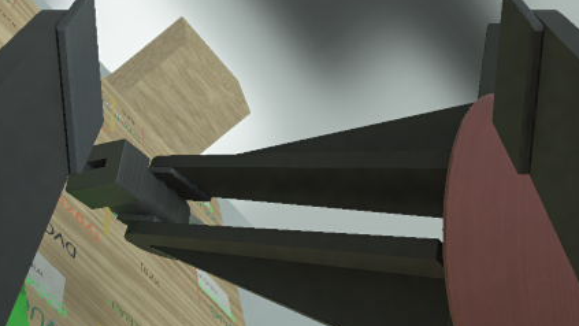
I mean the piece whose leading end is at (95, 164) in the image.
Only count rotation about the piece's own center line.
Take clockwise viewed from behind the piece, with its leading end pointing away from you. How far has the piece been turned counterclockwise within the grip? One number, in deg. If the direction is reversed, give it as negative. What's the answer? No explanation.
-12.6

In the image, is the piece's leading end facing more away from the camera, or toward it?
toward

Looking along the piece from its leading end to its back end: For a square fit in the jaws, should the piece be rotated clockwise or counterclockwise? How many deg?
clockwise, 12.6°

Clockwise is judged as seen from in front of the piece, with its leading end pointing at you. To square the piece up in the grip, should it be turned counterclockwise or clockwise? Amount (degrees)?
clockwise, 12.6°
